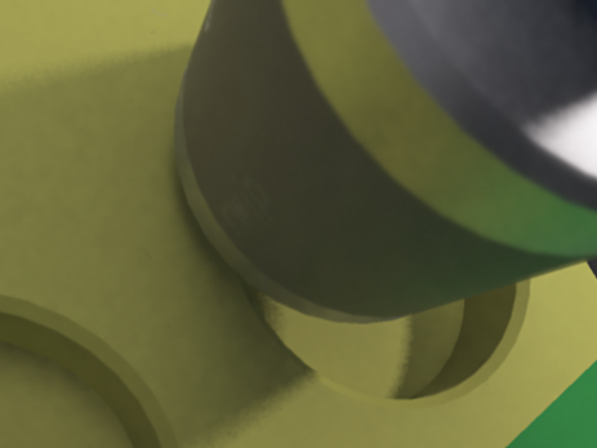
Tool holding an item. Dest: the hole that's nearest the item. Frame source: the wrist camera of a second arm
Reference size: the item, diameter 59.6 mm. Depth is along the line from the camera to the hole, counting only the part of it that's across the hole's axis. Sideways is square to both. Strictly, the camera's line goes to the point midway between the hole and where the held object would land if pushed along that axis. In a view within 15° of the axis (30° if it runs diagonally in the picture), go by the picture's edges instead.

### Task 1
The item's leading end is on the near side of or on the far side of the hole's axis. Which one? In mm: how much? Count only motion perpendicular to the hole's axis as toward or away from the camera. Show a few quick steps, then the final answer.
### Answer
Leading end at [347, 155], hole at [394, 237]
Gap along the axis ≈ 9.8 mm
Pushed straight in, it lands at [324, 177]
Its miss has a component of 18.4 px to the near side
Scale that way ≈ 4.37 px/mm
Offset = 18.4 / 4.37 = 4.2 mm
Answer: 4.2 mm to the near side

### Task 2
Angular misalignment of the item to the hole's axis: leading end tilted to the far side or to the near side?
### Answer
Far side

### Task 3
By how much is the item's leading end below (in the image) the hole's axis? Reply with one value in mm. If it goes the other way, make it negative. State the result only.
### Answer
-16.8

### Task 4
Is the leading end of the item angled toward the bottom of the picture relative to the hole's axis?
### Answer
No

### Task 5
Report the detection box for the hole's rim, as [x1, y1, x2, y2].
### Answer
[238, 88, 522, 397]

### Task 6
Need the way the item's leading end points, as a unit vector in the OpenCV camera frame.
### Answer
[-0.40, 0.13, 0.91]

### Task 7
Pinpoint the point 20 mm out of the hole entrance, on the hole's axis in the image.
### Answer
[452, 198]

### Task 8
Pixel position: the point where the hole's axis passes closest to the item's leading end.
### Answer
[421, 219]

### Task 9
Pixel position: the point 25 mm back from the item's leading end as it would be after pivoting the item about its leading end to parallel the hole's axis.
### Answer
[422, 83]
